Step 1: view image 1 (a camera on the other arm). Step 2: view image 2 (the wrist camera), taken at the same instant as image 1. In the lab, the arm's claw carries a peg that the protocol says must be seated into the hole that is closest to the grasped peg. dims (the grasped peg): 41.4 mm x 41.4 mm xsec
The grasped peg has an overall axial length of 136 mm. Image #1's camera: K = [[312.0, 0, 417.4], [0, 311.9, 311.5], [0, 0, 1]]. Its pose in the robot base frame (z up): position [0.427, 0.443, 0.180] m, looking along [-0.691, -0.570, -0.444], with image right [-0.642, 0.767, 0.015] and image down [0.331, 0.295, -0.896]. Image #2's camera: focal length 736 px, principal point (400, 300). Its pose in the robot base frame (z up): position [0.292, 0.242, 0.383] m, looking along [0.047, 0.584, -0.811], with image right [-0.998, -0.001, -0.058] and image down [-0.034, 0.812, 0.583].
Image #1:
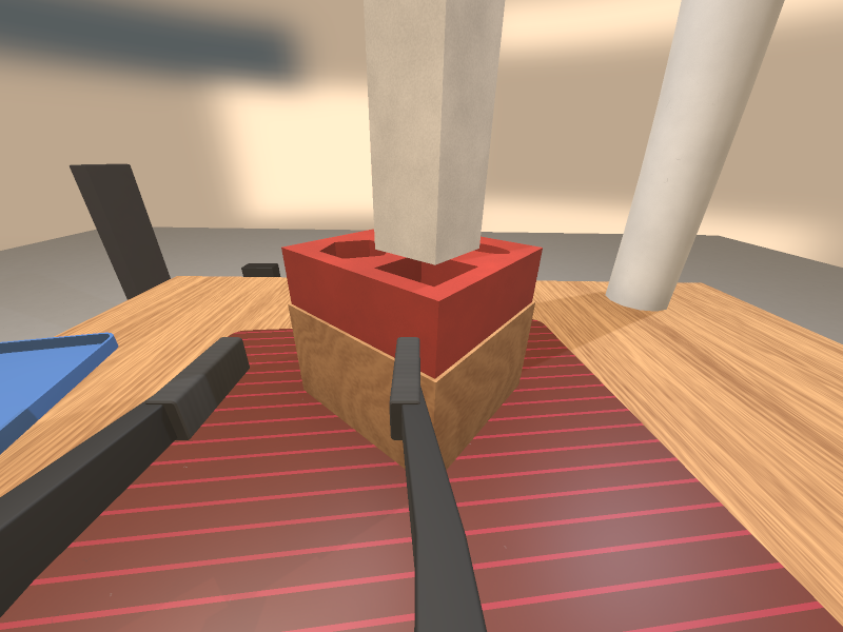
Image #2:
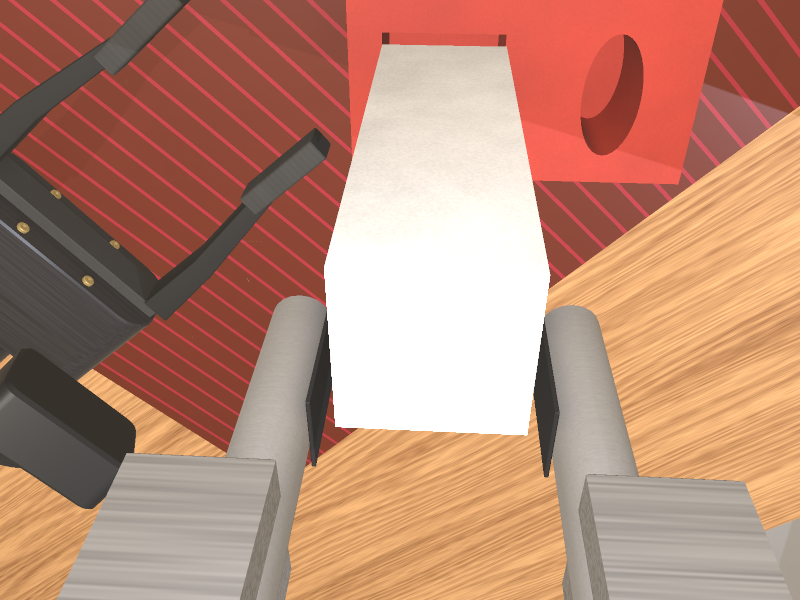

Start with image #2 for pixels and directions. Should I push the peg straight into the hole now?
Yes. It's lined up and straight, so push it straight in.
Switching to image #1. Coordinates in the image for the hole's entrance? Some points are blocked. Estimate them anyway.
(427, 267)
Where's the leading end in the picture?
(428, 248)
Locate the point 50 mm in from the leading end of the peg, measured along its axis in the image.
(431, 147)
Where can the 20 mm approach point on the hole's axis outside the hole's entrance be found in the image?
(428, 232)
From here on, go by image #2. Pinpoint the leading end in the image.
(442, 105)
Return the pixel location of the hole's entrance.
(441, 94)
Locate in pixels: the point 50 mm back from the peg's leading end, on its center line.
(439, 168)
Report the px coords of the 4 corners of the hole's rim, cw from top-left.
(381, 32), (506, 34), (496, 150), (383, 148)
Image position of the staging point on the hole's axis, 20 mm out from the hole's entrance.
(441, 115)
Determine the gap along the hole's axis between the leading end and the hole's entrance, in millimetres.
10.8 mm
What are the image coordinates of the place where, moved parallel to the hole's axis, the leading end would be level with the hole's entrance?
(442, 94)
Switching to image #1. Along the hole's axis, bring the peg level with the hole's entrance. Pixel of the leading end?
(427, 267)
